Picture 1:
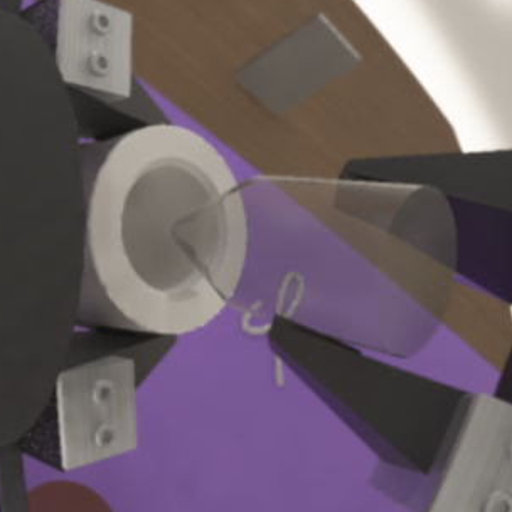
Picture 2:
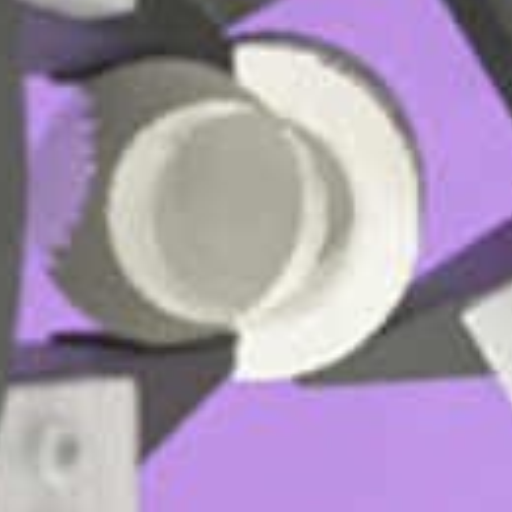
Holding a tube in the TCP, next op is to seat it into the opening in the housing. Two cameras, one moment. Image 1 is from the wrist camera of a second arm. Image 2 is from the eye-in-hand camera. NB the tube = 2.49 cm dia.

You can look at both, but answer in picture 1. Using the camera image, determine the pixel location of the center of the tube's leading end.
[183, 230]
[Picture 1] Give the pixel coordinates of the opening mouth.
[178, 228]
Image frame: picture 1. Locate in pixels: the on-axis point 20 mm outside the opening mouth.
[250, 221]
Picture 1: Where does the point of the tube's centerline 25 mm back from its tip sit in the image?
[270, 246]
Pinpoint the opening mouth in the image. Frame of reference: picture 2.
[250, 215]
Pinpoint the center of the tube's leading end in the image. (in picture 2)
[241, 217]
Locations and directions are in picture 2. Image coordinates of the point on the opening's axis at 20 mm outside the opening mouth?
[234, 244]
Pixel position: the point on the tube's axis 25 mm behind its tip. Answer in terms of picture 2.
[213, 211]
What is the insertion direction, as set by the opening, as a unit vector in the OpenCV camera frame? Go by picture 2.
[0.06, -0.09, 0.99]
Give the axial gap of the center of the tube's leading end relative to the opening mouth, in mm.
0.7
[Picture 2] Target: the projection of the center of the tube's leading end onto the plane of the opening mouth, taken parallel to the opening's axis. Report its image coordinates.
[242, 216]
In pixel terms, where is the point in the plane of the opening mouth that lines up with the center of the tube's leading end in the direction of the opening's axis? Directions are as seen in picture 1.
[181, 230]
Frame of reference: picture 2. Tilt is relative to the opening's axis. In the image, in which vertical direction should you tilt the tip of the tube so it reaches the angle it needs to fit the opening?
Up
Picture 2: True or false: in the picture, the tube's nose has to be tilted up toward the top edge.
True
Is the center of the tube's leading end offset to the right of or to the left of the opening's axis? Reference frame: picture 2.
left
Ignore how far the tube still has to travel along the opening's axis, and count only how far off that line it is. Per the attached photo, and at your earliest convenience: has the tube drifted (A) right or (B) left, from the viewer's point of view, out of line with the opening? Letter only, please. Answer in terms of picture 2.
B
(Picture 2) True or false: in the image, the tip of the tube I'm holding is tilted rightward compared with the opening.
True
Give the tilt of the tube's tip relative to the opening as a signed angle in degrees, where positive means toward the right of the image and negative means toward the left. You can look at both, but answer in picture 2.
+2°
